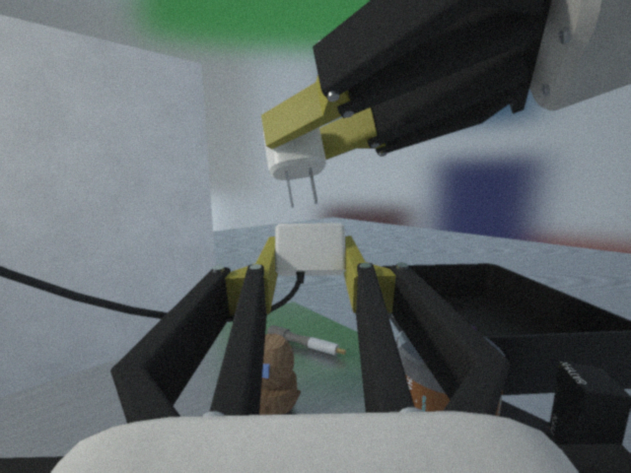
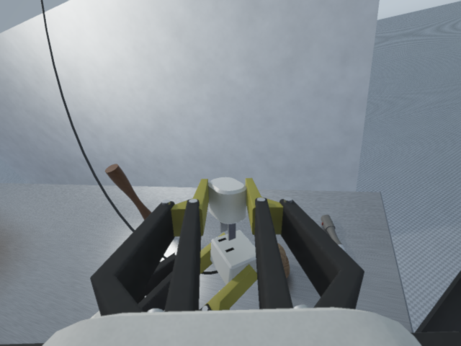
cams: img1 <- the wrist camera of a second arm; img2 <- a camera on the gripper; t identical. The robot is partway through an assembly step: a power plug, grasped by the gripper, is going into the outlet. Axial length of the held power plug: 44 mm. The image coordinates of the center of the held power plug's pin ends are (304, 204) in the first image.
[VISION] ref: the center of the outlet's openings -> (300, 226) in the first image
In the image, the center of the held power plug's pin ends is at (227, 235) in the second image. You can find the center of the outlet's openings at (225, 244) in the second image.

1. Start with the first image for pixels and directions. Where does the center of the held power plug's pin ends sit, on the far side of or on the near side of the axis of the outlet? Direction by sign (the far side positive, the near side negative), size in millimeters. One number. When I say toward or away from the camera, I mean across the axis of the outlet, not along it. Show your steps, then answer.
The first image: tip at (304, 204), outlet at (300, 226)
The second image: tip at (227, 235), outlet at (225, 244)
Let g be the gap along the axis, d the offset away from the first image's camera, and s the offset to the right in the first image
s ≈ 2.2 mm
In the first image it looks 12.0 mm out along the axis: 0.97 g - 0.24 d = 12.0
In the second image it looks 0.8 mm across the axis (right is positive): 0.82 d + 0.58 s = 0.8
Solving: g = 12.2 mm, d = -0.6 mm
So: -0.6
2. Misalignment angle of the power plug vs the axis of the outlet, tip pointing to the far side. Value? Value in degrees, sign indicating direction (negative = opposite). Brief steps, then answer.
Tip at (304, 204)
30 mm back along its center line: (295, 152)
If it were straight, that would be at (304, 151)
The difference has a component of 0.1 px to the near side
At about 0.89 px/mm, that's 0.1 / 0.89 = 0.1 mm
Its tail end leans asin(0.1 / 30) = 0° that way
So: 0
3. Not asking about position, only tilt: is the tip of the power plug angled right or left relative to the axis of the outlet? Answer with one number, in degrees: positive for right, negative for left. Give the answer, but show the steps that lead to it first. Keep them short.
Tip at (304, 204)
30 mm back along its center line: (295, 152)
If it were straight, that would be at (304, 151)
The difference has a component of 8.9 px left
At about 1.84 px/mm, that's 8.9 / 1.84 = 4.8 mm
Its tail end leans asin(4.8 / 30) = 9° that way, so its tip points right
So: +9
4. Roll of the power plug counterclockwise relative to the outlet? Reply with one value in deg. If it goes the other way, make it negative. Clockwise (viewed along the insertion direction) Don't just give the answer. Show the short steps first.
Across its tip, its midline runs from (291, 206) to (317, 202)
Matched to the outlet, that would run from (291, 206) to (317, 201)
So it's rolled about 1° counterclockwise
So: +1
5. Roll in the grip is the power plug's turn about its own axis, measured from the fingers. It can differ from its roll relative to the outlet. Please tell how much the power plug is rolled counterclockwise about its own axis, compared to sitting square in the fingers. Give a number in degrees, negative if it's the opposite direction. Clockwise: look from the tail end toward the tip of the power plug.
+30
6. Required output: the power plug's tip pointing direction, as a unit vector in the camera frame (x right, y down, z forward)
[0.17, 0.97, -0.18]
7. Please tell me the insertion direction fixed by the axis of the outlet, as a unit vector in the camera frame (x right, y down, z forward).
[0.01, 0.98, -0.19]
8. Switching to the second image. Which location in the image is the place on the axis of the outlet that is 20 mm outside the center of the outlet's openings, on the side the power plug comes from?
(227, 225)
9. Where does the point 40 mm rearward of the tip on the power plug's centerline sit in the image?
(226, 188)
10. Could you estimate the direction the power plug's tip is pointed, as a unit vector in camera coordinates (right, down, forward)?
[0.01, 0.94, 0.34]
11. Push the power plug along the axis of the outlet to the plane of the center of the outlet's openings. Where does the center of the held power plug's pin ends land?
(226, 246)
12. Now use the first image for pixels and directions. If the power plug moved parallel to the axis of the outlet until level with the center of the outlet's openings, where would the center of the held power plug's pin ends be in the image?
(304, 226)
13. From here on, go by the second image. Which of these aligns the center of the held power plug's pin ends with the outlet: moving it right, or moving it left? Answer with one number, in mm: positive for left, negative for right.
+0.8
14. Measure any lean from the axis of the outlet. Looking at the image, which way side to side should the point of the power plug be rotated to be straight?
Left
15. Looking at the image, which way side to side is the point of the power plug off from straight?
Right
